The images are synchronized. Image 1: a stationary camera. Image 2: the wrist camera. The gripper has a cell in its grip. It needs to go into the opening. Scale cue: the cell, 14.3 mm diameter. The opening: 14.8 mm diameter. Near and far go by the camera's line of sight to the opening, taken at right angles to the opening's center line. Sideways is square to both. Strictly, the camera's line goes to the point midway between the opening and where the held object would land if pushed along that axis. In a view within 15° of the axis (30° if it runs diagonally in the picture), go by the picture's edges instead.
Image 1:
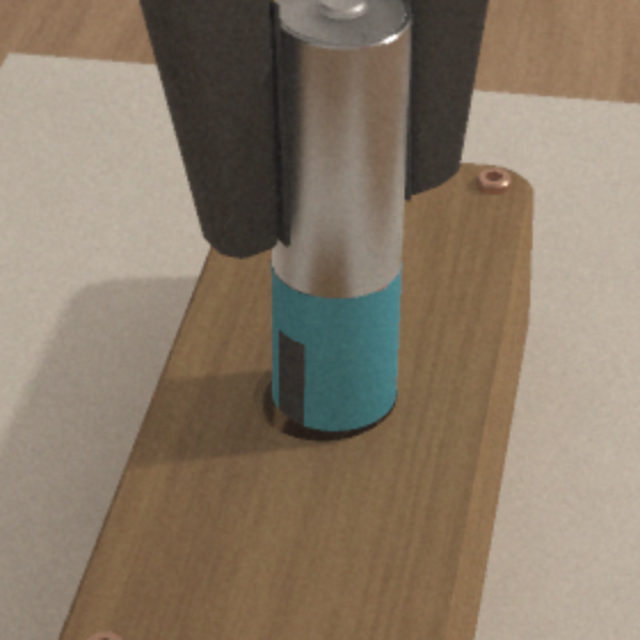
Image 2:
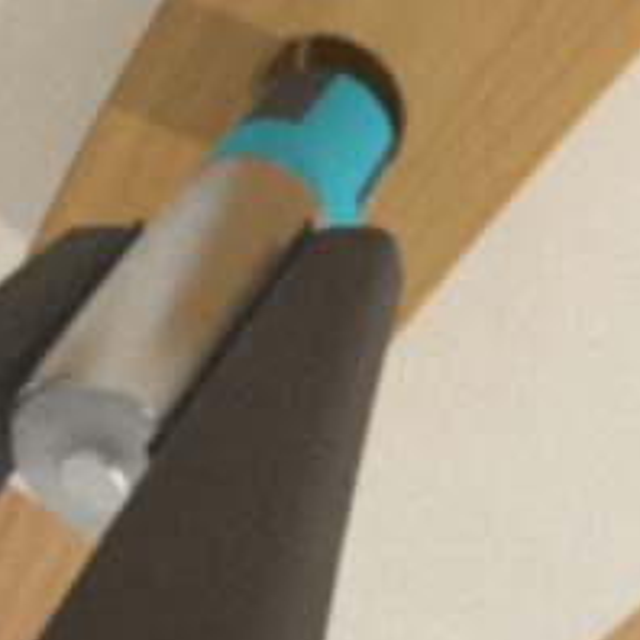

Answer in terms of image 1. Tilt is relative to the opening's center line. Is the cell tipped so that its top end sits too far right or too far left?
right
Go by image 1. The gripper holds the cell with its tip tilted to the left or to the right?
The tip is tilted to the left.
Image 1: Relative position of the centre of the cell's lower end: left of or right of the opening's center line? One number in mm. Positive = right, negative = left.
1.0
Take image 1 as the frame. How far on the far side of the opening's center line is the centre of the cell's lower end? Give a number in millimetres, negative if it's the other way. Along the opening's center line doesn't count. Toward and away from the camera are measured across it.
-1.8
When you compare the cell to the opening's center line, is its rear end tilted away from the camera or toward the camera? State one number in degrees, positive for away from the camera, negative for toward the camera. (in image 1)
0
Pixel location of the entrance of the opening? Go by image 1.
(325, 393)
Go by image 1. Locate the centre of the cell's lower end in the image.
(334, 392)
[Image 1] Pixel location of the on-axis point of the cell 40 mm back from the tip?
(340, 94)
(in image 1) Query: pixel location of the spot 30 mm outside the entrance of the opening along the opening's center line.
(318, 178)
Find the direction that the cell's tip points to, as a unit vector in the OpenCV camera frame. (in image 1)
[-0.06, 0.80, 0.59]
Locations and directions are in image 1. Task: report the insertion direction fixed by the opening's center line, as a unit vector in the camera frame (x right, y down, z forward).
[-0.02, 0.80, 0.60]
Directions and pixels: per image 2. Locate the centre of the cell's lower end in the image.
(322, 136)
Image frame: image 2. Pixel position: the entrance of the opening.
(326, 110)
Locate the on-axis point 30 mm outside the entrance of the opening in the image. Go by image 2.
(194, 263)
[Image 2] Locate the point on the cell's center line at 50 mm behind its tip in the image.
(97, 470)
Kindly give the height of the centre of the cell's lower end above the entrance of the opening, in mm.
1.6 mm
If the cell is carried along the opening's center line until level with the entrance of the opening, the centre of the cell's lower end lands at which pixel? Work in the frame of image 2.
(328, 129)
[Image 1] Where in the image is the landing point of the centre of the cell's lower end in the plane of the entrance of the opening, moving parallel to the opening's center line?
(334, 403)
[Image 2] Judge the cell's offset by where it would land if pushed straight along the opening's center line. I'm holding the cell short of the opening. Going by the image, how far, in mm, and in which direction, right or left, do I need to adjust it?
1.4 mm, left
